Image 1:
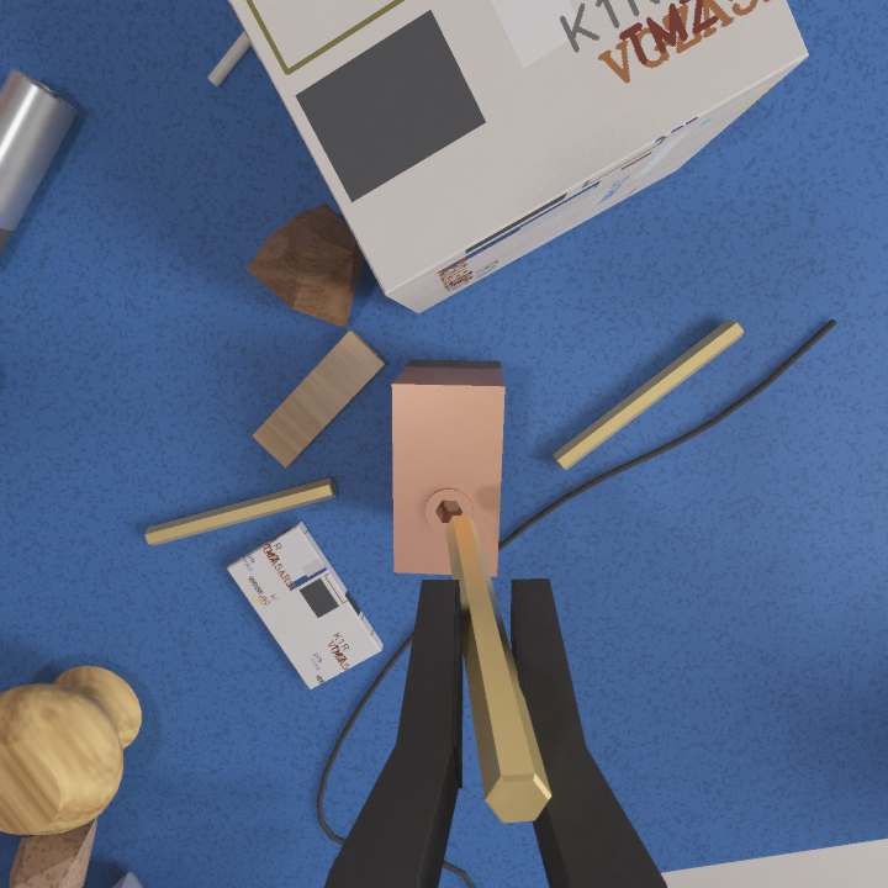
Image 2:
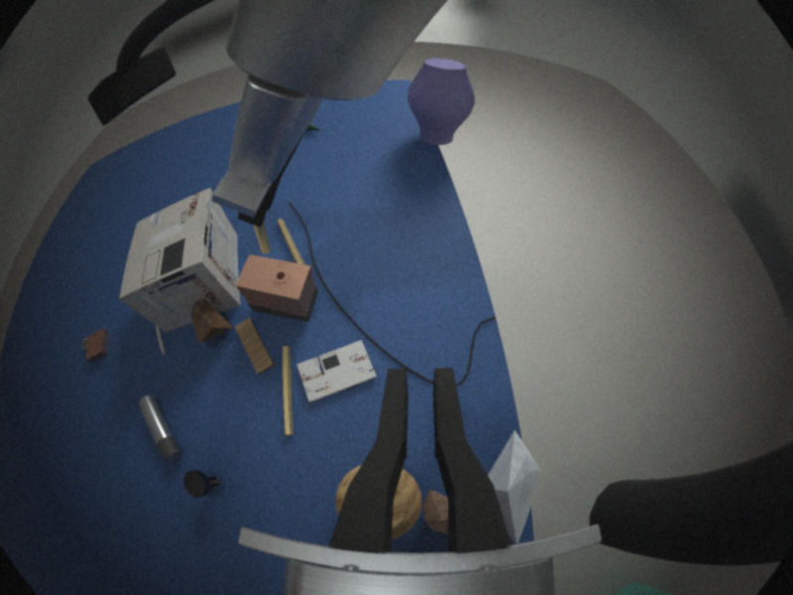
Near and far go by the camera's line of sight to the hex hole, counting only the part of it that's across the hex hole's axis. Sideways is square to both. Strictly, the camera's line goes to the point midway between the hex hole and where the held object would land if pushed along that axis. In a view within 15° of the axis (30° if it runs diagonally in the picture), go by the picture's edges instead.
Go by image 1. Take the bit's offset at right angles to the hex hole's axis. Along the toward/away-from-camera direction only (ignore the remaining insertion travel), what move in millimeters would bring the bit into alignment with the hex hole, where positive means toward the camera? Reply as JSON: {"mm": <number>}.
{"mm": -7.8}

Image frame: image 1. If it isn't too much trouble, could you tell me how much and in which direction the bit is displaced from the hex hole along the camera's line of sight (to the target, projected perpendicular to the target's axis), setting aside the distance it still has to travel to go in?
7.8 mm toward the camera

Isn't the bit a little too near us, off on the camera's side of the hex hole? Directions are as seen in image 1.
Yes

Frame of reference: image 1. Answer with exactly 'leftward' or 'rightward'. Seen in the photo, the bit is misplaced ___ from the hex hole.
rightward

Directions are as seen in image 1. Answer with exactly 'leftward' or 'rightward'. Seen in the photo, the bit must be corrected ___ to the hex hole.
leftward

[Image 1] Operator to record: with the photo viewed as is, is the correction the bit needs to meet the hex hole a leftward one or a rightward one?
Leftward

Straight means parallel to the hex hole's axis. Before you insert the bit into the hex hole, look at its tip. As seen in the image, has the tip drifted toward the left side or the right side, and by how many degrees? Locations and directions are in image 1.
The left side, 6 degrees

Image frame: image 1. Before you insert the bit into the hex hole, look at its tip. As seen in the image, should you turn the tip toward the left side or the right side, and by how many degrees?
The right side, 6 degrees
